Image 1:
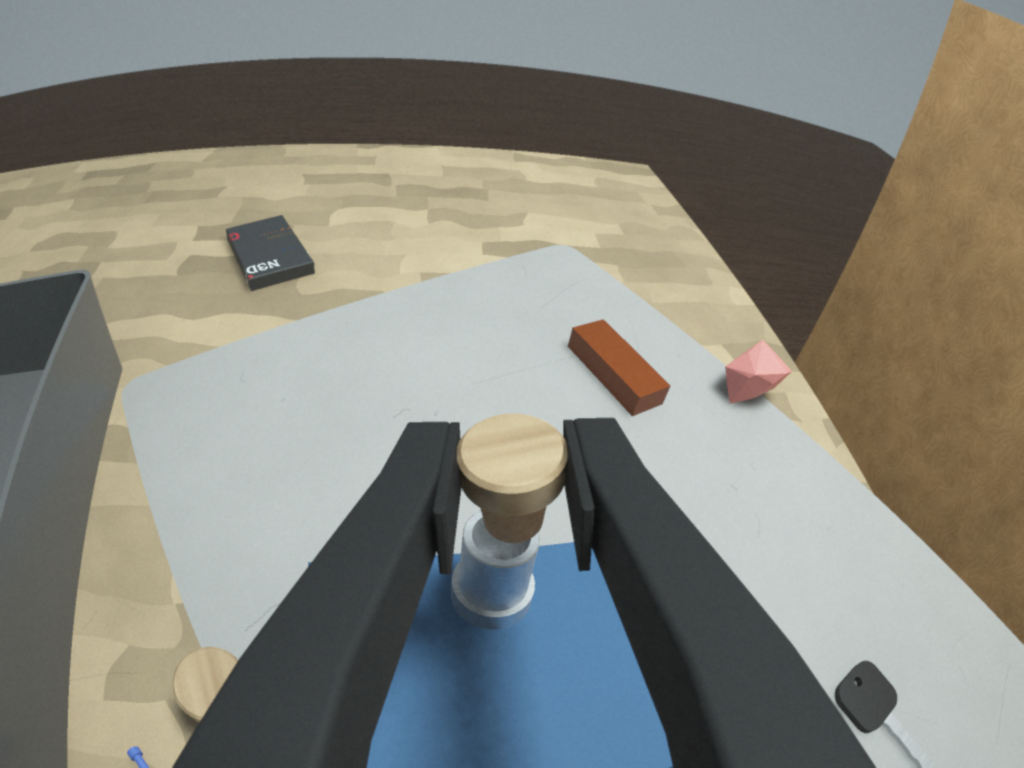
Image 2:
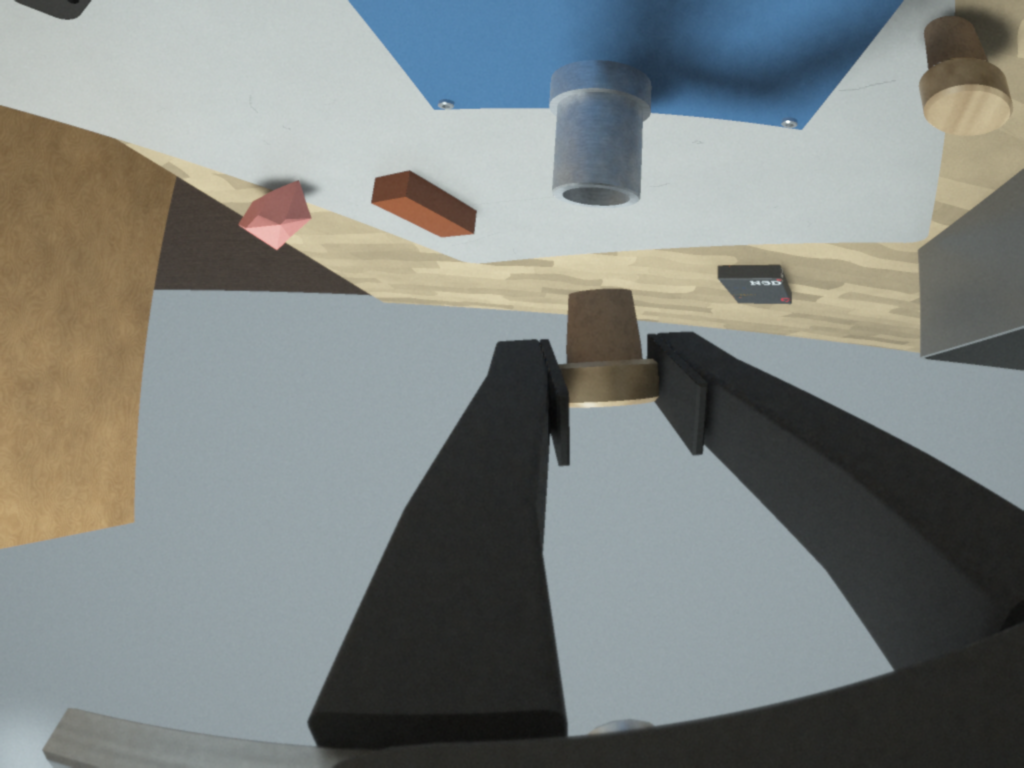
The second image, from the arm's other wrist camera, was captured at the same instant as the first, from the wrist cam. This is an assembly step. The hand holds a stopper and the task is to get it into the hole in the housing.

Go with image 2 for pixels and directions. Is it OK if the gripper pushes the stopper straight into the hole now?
Not yet. Tilt the stopper's back end 7.9 degrees left, pivoting on its leading end. Move the stopper 2.2 mm left and 14.9 mm away from the camera. Then guide it straight in.
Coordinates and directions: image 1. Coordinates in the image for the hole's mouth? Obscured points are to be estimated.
(501, 535)
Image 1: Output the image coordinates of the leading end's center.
(513, 519)
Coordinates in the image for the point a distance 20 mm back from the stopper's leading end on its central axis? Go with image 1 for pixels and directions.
(512, 460)
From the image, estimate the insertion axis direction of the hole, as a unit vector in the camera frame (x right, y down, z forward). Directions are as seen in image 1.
[-0.11, 0.79, 0.61]
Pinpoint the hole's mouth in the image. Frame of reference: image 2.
(596, 197)
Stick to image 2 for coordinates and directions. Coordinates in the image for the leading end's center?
(600, 293)
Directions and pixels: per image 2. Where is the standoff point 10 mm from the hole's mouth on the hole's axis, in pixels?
(593, 236)
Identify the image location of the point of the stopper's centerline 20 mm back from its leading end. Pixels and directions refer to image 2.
(606, 385)
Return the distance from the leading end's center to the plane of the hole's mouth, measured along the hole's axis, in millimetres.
25.5 mm
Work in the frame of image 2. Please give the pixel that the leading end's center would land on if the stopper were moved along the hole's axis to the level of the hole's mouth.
(606, 179)
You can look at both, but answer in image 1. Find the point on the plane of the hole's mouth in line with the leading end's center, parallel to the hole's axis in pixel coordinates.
(502, 579)
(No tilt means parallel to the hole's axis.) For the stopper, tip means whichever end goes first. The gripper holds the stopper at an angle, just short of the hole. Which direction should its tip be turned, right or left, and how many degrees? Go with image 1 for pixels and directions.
Left, 7.3 degrees
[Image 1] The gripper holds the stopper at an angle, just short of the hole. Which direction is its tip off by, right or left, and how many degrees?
Right, 7.3 degrees
